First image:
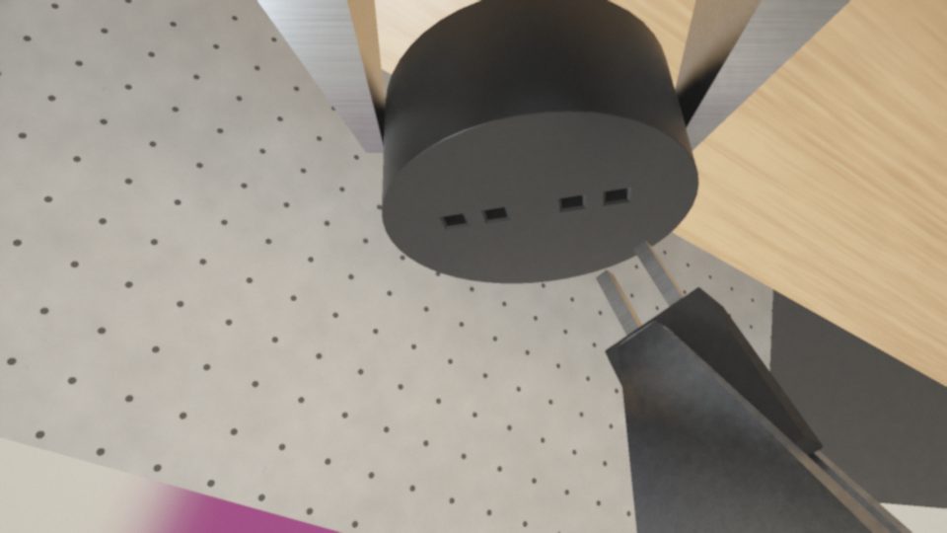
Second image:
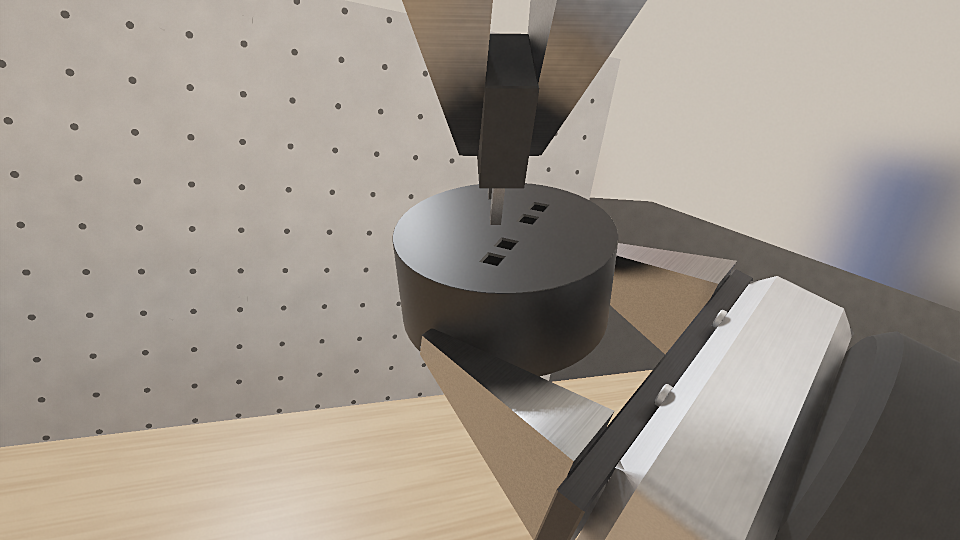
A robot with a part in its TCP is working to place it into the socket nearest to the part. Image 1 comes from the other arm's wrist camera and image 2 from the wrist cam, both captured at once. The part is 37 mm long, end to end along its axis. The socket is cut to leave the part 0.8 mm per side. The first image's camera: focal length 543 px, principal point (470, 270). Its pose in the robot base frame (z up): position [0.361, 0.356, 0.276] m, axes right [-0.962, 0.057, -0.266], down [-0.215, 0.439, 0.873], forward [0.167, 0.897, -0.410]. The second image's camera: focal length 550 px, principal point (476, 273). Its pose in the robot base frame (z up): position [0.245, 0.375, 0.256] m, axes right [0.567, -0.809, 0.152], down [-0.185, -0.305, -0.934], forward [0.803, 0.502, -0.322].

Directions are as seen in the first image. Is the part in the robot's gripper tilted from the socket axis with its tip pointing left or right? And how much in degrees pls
16° left

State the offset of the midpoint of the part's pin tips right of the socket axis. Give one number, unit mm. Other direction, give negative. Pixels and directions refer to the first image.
2.9

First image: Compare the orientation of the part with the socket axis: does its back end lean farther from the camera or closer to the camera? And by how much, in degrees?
11° closer

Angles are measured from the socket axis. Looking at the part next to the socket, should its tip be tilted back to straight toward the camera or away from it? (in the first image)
Its tip should be tilted back toward the camera.

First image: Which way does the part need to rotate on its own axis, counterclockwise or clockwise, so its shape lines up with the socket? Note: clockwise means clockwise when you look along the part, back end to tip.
clockwise

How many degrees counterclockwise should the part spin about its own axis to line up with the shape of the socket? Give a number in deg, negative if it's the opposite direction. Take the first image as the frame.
-29
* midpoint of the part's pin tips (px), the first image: (623, 262)
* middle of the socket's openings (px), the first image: (594, 200)
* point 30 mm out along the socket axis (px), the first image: (622, 360)
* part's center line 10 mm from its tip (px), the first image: (650, 307)
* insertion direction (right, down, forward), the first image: [-0.04, -0.90, 0.44]
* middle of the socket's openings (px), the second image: (499, 251)
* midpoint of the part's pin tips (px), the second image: (494, 208)
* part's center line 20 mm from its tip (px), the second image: (500, 138)
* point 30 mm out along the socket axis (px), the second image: (498, 132)
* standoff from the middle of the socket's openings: 13.1 mm
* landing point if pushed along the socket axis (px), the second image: (494, 256)
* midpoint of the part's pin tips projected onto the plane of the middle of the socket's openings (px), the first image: (610, 197)
